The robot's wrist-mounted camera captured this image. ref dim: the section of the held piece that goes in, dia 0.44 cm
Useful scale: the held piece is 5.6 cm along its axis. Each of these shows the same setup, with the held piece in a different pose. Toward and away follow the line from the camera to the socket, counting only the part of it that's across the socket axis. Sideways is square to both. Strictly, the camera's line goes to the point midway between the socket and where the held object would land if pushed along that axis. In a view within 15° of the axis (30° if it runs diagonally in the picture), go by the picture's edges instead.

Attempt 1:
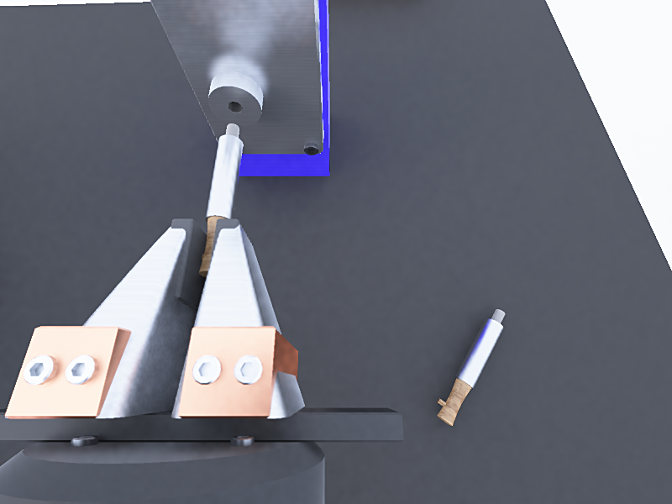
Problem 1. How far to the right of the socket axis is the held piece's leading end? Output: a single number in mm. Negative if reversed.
0

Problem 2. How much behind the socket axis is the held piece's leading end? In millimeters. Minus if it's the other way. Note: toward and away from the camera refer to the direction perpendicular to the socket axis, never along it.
1

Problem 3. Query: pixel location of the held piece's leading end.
(233, 127)

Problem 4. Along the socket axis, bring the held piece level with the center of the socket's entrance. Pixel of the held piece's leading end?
(235, 110)

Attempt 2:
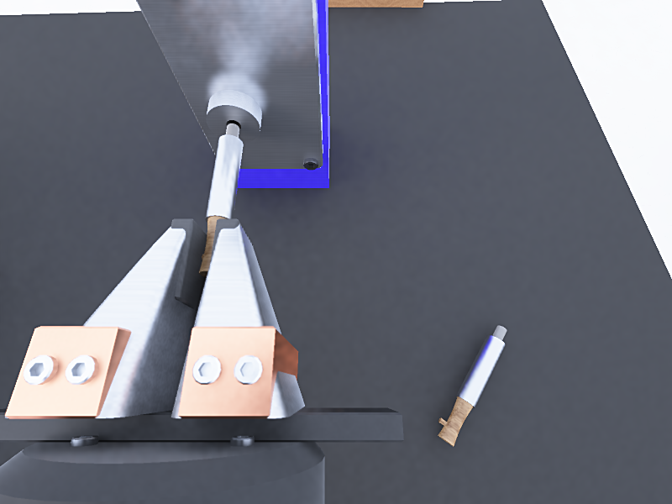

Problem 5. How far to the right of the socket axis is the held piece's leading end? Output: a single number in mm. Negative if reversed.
0

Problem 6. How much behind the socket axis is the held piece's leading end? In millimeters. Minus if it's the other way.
0

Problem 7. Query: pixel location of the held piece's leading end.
(233, 127)

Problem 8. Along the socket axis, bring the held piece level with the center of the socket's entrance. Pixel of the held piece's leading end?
(233, 125)

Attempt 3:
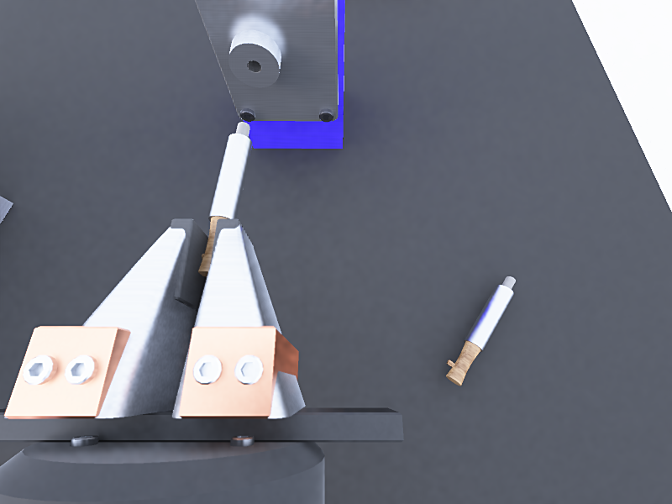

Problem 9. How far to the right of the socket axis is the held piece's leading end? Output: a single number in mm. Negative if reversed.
0

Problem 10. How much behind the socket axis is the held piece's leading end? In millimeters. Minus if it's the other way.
4

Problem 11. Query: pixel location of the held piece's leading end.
(244, 126)

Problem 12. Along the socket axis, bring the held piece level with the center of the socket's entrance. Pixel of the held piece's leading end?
(252, 74)

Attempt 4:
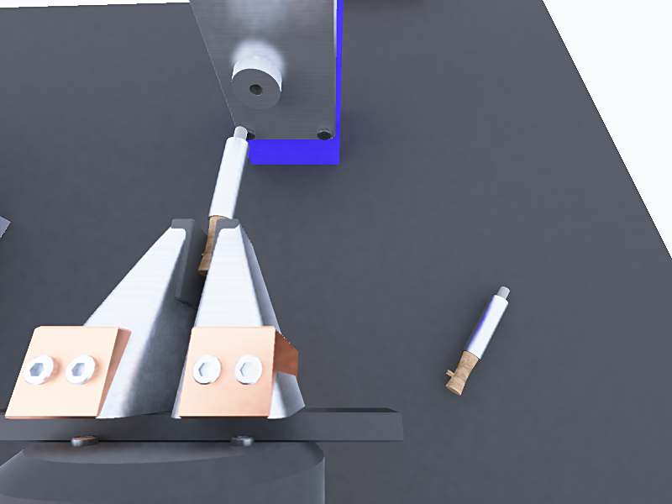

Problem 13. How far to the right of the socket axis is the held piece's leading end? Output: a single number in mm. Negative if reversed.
-3

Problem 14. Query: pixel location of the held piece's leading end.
(241, 130)

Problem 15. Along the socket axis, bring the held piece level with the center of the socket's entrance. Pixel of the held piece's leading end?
(247, 88)

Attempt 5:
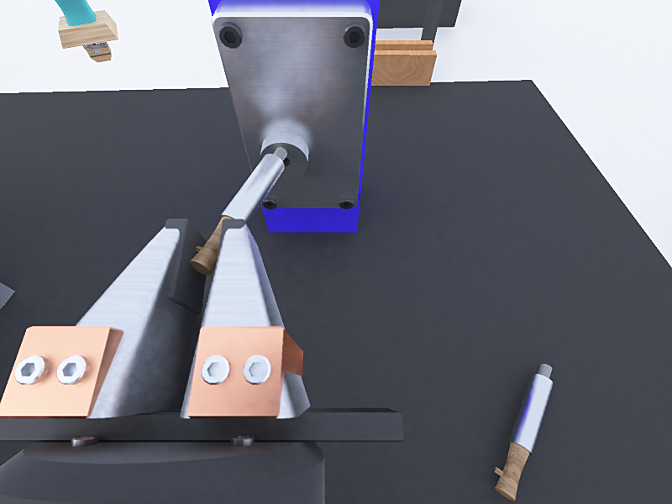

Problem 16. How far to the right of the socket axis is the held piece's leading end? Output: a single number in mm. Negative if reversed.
-1

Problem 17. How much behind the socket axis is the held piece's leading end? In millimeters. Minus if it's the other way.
-6

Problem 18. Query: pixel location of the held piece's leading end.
(282, 151)

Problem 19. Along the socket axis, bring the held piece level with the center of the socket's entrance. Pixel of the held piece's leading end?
(282, 150)

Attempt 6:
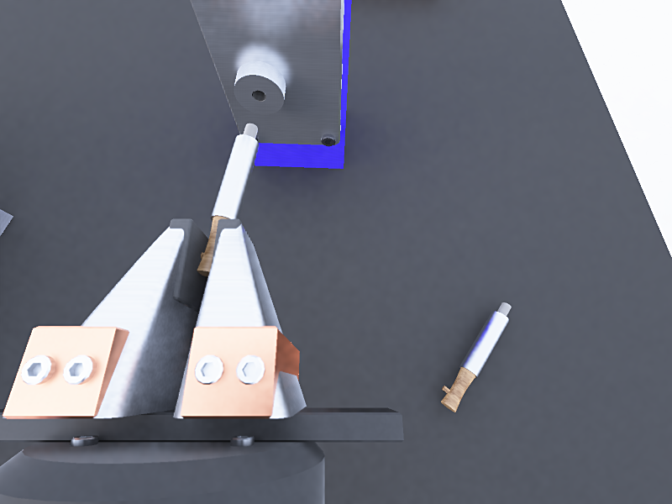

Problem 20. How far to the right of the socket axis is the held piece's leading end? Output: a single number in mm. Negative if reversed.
-1

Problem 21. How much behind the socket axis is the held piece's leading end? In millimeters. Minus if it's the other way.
-2

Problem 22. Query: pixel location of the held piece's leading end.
(252, 127)

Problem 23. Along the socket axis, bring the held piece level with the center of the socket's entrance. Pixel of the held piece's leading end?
(258, 92)

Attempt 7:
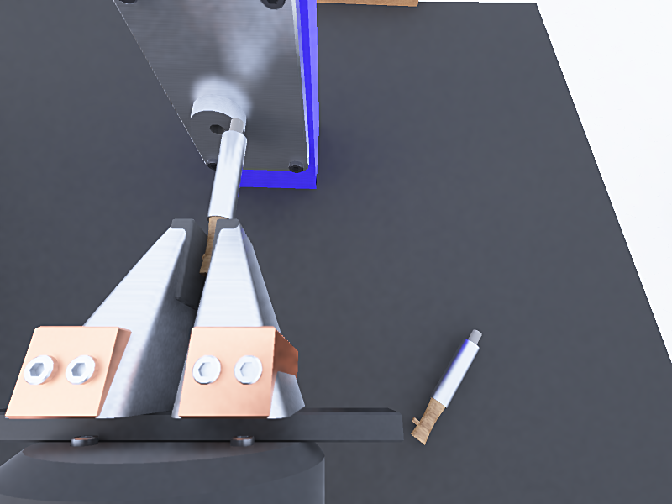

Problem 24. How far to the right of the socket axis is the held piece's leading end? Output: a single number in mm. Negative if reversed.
6

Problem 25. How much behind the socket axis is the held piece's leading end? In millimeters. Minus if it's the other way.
-7

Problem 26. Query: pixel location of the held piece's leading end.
(237, 122)

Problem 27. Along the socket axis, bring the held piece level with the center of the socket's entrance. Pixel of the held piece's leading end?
(237, 121)
